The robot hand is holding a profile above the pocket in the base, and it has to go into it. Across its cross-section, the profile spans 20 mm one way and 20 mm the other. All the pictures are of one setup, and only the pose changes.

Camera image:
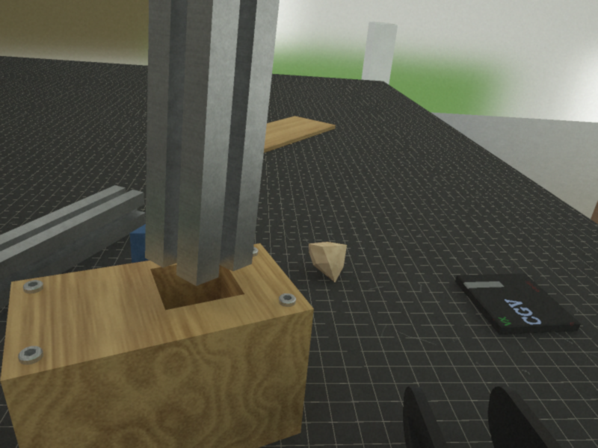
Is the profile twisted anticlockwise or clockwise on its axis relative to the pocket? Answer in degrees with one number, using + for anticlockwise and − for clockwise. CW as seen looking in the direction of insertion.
27
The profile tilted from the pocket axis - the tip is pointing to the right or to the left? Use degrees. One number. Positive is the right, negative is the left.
-4
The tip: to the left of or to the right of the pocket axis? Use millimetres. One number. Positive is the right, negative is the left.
1.1
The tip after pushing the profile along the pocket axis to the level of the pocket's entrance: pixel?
[200, 291]

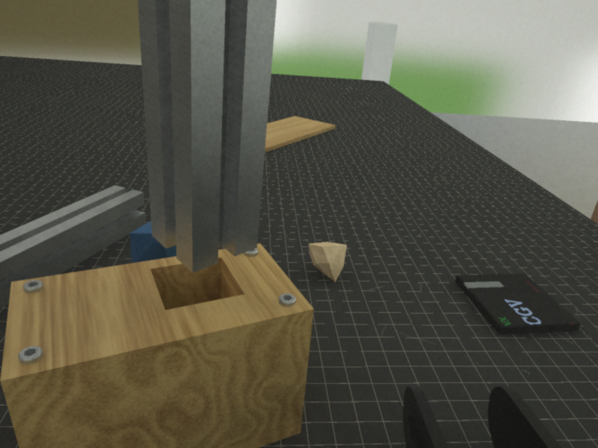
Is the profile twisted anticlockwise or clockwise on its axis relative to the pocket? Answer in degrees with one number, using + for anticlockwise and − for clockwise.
18
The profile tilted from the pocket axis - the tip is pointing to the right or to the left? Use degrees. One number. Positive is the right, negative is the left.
-1
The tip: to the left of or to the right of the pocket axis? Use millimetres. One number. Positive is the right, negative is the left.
2.6
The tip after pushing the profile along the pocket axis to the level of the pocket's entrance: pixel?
[205, 288]

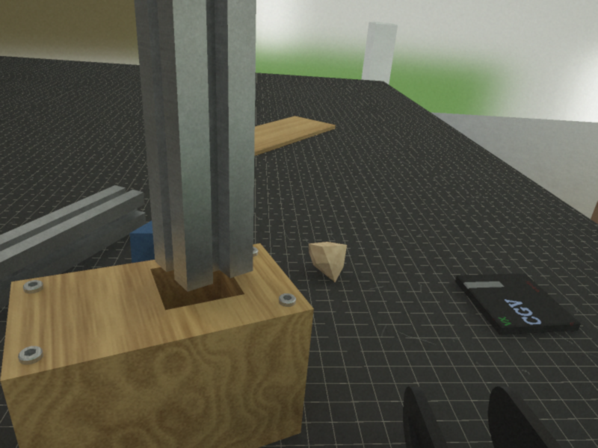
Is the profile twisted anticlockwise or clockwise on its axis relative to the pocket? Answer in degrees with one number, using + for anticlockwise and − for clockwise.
13
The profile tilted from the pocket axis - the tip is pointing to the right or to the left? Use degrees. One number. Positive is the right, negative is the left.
1
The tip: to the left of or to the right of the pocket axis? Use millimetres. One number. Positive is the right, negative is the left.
2.2
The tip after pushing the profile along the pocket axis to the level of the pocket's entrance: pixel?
[203, 283]

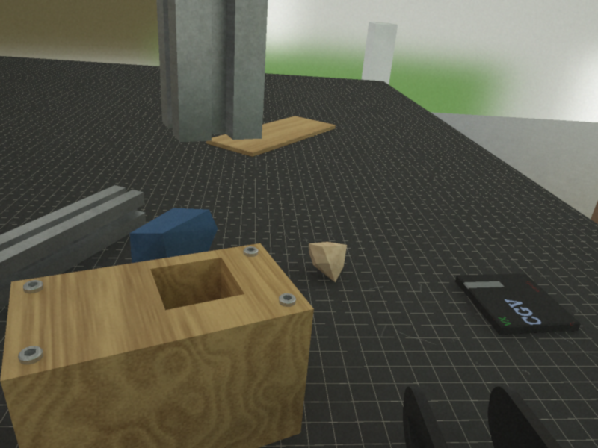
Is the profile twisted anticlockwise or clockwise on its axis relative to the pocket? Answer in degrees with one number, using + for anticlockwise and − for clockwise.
0
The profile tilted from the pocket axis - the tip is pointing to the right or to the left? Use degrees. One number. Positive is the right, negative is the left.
-1
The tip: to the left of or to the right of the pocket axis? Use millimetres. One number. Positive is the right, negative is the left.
4.6
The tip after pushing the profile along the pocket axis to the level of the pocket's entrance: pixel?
[212, 277]

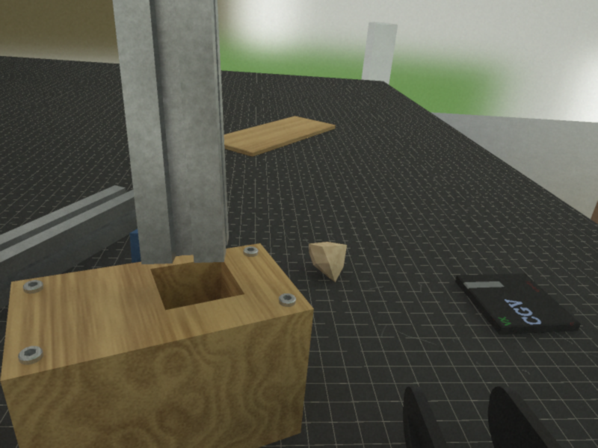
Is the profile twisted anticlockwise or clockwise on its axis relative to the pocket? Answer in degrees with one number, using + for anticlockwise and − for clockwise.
-21
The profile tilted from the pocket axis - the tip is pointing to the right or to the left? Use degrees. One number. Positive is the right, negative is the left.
2
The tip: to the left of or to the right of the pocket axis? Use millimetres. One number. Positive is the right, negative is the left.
-1.7
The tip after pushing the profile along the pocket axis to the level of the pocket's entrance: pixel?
[190, 291]

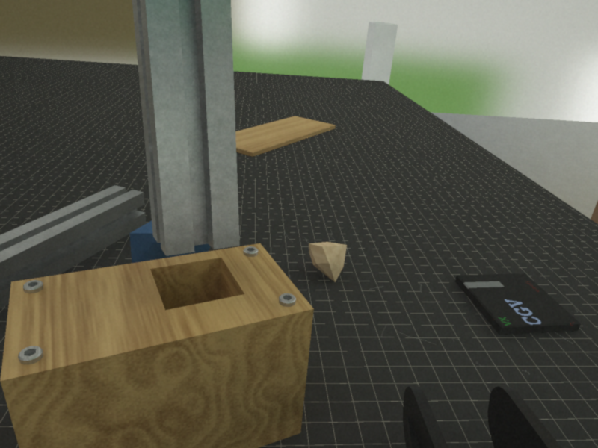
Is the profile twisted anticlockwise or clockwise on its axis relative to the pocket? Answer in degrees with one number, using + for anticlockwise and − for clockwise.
0
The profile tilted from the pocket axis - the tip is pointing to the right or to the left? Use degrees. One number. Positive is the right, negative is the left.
2
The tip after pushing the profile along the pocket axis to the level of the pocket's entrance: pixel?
[196, 273]

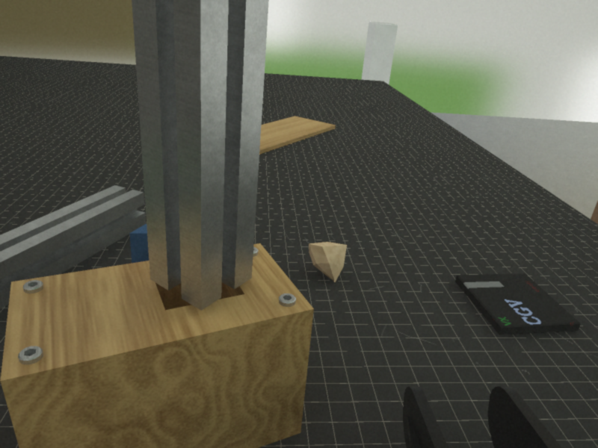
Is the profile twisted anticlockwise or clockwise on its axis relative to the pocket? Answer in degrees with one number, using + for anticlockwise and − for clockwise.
29
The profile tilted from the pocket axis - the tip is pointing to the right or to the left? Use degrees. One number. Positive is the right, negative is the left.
-1
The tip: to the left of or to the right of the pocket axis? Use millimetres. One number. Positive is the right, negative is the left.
1.7
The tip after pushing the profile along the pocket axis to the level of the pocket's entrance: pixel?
[202, 284]

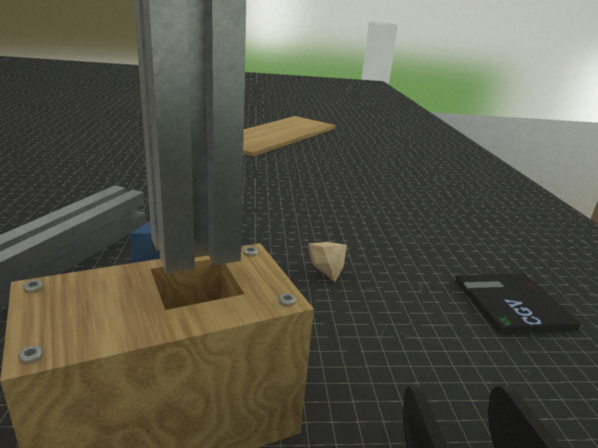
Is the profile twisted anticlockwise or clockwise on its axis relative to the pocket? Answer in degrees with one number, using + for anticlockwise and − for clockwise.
0
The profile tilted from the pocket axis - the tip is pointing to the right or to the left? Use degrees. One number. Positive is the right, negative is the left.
0
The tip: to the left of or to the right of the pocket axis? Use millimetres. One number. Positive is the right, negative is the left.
0.0
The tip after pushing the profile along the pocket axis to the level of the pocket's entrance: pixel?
[196, 281]
